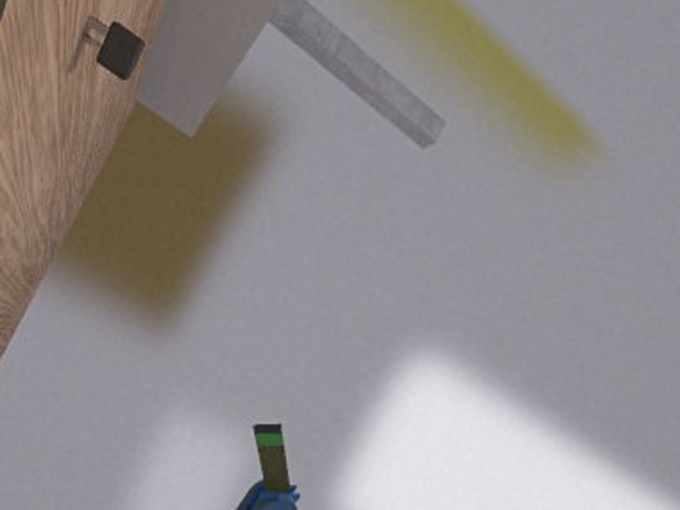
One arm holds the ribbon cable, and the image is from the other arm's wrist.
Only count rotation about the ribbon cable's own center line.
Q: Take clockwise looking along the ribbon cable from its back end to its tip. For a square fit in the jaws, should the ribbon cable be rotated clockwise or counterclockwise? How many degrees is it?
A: 20 degrees clockwise
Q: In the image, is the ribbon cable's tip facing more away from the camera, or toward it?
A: toward
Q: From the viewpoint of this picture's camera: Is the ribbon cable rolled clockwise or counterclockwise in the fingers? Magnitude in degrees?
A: 20 degrees clockwise
